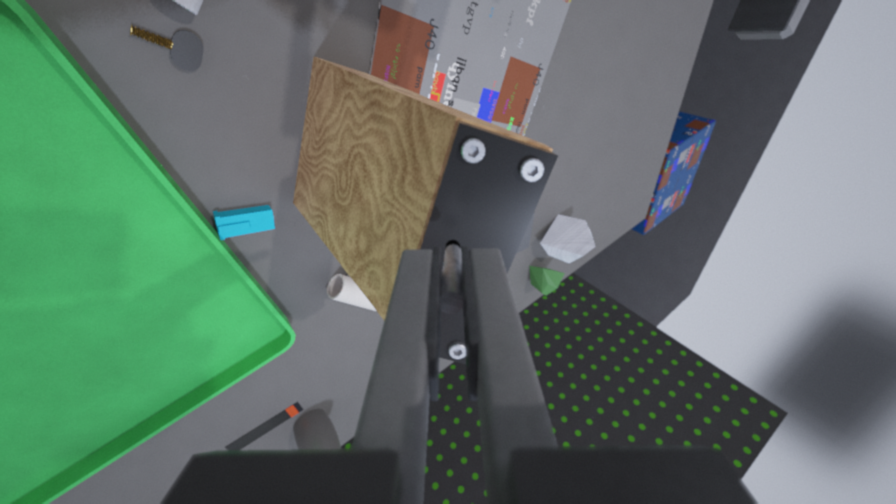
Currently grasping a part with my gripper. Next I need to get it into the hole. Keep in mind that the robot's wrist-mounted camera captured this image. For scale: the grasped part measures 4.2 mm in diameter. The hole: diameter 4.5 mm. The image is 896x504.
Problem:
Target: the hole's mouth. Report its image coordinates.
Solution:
(452, 246)
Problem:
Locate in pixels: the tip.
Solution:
(453, 252)
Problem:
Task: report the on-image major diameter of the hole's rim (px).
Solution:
15 px
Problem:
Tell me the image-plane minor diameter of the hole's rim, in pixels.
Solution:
14 px
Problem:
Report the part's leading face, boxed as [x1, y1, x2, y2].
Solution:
[445, 244, 461, 260]
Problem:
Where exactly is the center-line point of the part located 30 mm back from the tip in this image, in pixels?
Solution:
(451, 295)
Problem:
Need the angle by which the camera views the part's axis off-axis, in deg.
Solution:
15°
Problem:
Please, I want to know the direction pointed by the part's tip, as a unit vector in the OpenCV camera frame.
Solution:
[0.03, -0.25, 0.97]
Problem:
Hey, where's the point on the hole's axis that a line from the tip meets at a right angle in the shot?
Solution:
(453, 264)
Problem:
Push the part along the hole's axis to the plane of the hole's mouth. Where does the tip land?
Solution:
(452, 235)
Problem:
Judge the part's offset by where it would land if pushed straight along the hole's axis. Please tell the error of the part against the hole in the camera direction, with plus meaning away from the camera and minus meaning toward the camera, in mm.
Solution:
-4 mm
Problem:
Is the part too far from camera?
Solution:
No
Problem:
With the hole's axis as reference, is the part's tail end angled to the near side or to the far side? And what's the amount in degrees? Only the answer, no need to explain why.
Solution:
Near side, 10°
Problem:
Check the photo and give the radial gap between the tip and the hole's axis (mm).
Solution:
4 mm
